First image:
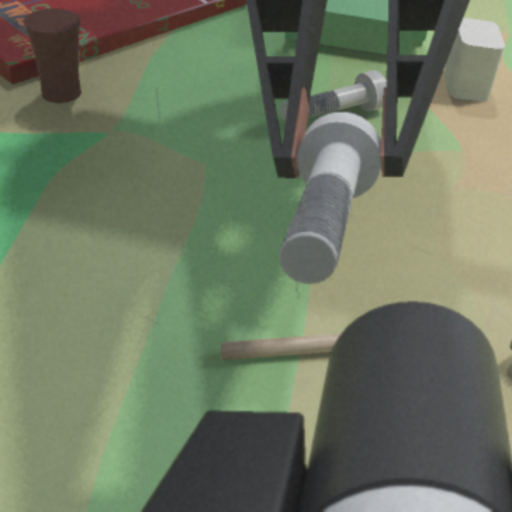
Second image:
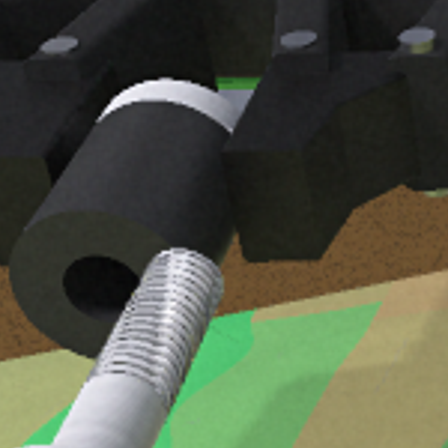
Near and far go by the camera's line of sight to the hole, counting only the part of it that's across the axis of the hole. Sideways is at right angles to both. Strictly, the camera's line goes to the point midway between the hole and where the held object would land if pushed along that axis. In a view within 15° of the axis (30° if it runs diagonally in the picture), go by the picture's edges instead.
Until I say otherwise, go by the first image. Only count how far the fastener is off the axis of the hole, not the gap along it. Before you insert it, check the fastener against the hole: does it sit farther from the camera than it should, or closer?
Closer
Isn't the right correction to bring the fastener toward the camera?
No
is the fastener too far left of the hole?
yes
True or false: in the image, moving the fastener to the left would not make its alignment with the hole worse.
False
